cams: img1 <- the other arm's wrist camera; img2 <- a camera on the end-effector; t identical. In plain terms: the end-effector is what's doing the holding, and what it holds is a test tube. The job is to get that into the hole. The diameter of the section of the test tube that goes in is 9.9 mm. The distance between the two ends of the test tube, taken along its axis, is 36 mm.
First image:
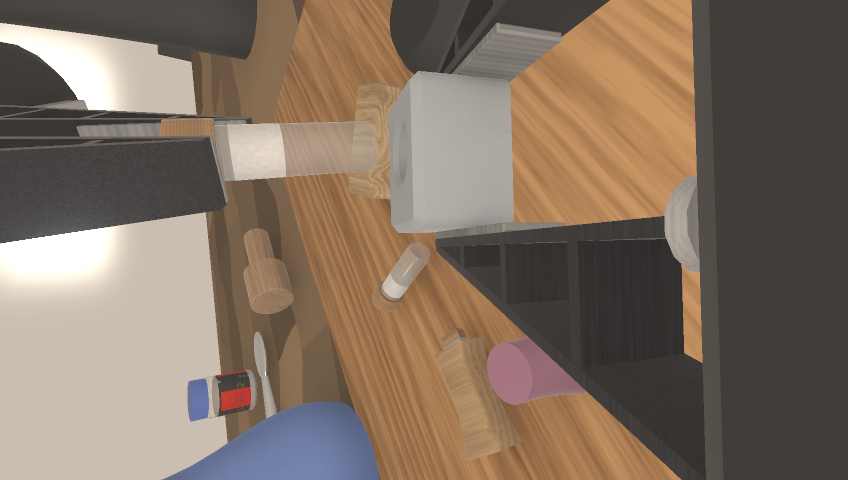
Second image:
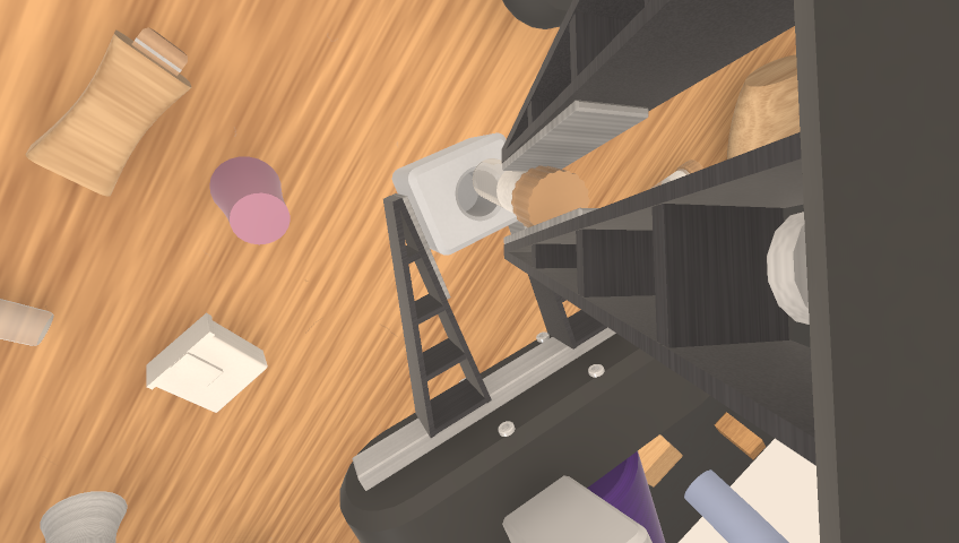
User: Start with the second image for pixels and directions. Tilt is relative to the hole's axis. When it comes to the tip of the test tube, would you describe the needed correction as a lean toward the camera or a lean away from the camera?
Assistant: Toward
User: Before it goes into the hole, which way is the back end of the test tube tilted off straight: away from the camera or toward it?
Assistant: The back end is tilted 4° toward the camera.
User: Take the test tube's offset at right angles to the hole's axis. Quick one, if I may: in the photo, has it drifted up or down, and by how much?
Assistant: Up, 3.9 mm
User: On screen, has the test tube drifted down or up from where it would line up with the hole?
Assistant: Up
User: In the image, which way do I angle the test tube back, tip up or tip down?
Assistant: Tip down
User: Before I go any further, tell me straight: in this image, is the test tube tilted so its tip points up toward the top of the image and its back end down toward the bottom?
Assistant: Yes
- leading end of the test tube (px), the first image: (371, 146)
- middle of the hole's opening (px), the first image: (399, 151)
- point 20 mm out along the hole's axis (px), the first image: (295, 147)
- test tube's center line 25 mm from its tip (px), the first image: (239, 152)
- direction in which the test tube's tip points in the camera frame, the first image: [0.92, -0.13, 0.36]
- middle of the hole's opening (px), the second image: (480, 193)
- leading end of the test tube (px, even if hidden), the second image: (490, 178)
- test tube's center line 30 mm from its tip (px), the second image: (544, 199)
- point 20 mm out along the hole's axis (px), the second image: (516, 196)
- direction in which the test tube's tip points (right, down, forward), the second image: [-0.33, -0.32, 0.89]
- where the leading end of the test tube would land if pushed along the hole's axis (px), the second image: (482, 178)
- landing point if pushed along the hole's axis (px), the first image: (396, 147)
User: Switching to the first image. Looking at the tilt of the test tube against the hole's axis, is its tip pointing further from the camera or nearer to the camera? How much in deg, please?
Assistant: further, 6°
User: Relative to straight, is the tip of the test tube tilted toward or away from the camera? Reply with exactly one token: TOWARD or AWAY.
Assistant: AWAY
